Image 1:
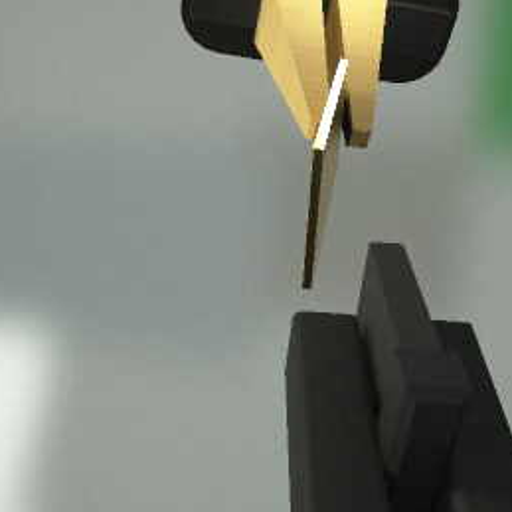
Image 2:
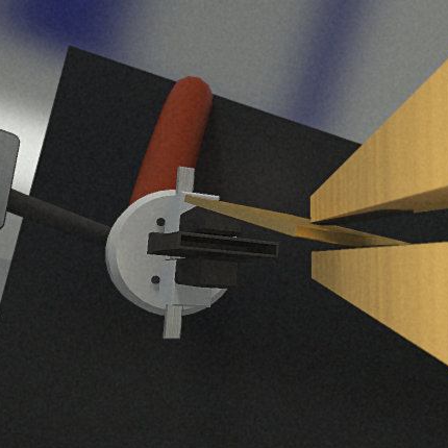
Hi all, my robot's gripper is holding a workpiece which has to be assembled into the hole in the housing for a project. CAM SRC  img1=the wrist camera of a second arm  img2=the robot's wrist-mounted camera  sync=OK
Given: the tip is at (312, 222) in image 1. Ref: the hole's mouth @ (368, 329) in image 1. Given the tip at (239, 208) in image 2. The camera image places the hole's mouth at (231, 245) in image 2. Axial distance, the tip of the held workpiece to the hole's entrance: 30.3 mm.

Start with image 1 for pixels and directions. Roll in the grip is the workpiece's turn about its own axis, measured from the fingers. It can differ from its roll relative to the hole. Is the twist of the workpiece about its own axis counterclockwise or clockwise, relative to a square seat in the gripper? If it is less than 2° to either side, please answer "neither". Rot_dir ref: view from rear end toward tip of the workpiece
clockwise

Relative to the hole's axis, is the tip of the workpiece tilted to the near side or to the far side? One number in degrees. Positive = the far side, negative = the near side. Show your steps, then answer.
Tip at (312, 222)
50 mm back along its center line: (330, 150)
If it were straight, that would be at (300, 147)
The difference has a component of 8.0 px to the far side
At about 3.0 px/mm, that's 8.0 / 3.0 = 2.7 mm
Its rear end leans asin(2.7 / 50) = 3° that way, so its tip points to the near side
=> -3

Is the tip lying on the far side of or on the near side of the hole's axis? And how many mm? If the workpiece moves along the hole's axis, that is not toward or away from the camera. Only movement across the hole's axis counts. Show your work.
Image 1: tip at (312, 222), hole at (368, 329)
Image 2: tip at (239, 208), hole at (231, 245)
Let g be the gap along the axis, d the offset away from image 1's camera, and s the offset to the right in image 1
s ≈ -8.1 mm
In image 1 it looks 28.2 mm out along the axis: 0.61 g - 0.79 d - 0.03 s = 28.2
In image 2 it looks 4.2 mm out along the axis: 0.35 g + 0.83 d - 0.43 s = 4.2
Solving: g = 30.4 mm, d = -11.9 mm
=> near side, 11.9 mm

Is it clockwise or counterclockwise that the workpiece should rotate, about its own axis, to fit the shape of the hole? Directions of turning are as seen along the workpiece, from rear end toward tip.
counterclockwise

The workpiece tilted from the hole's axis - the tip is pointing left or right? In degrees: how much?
left, 10°

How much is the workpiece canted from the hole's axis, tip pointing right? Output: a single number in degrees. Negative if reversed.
-10
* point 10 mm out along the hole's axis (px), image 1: (362, 302)
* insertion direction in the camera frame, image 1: [-0.02, 0.48, -0.87]
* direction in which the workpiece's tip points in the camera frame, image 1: [-0.21, 0.46, -0.86]
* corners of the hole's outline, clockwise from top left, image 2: (181, 234), (276, 244), (276, 255), (180, 245)
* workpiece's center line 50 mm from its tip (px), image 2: (303, 225)
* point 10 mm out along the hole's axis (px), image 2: (240, 244)
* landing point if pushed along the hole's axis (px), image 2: (211, 215)
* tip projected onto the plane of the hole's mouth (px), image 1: (322, 290)

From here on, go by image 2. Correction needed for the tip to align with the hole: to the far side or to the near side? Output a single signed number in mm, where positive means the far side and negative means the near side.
5.8

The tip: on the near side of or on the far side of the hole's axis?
near side

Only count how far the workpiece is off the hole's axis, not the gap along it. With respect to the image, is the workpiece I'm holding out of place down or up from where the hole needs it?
up

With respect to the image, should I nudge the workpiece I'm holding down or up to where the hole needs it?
down
